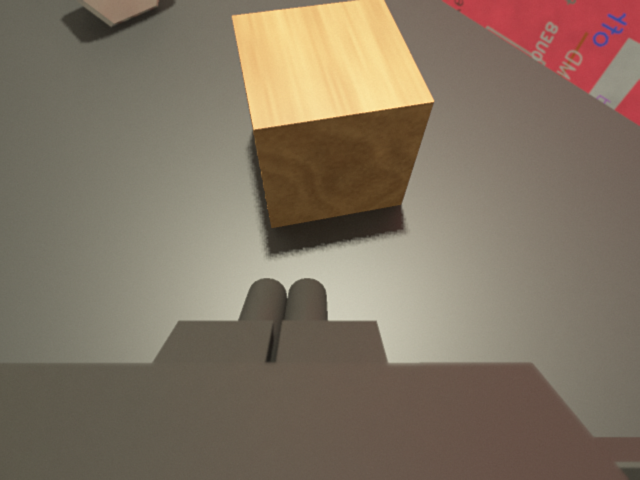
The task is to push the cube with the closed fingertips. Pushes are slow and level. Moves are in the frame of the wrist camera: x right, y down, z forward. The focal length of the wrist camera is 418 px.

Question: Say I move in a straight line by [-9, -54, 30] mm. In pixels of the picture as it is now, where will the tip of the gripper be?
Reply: [270, 153]

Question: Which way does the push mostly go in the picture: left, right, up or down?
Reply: up

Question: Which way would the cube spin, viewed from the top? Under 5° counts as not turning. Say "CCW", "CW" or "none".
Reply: CW

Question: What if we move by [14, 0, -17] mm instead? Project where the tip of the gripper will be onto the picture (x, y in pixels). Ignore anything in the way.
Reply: [333, 309]

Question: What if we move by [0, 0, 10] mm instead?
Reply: [290, 296]
